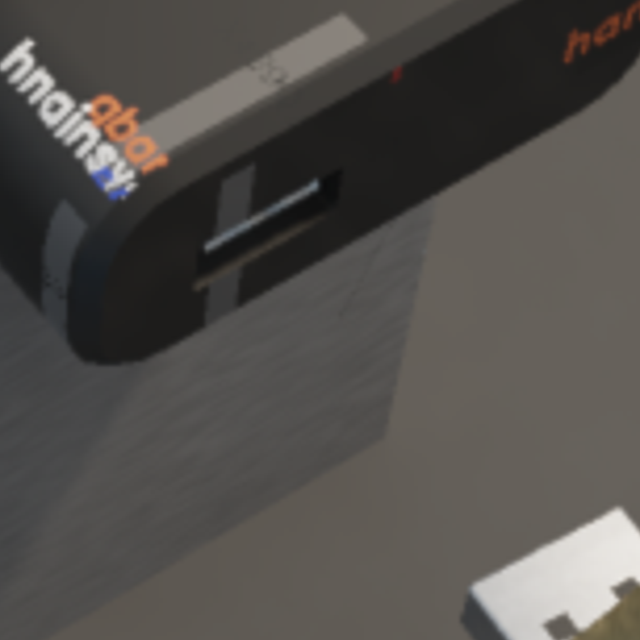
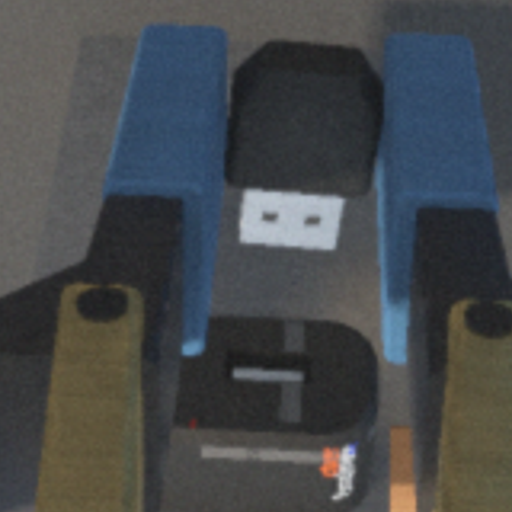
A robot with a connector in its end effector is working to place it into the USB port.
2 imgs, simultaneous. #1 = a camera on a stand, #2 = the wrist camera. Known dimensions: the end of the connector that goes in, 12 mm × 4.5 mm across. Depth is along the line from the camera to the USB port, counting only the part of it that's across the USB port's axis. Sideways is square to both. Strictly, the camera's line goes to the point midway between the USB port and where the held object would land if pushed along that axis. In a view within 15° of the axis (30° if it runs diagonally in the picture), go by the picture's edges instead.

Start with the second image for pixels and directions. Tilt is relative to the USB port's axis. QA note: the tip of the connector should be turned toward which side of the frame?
Right

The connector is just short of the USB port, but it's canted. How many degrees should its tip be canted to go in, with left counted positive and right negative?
-4.2°

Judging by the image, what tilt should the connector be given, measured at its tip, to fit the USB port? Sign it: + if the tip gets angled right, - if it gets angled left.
4.2°

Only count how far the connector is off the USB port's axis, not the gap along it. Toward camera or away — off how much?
1.1 mm toward the camera.

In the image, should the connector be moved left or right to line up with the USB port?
Left

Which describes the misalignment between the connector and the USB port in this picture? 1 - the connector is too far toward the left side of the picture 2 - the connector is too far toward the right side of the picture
2
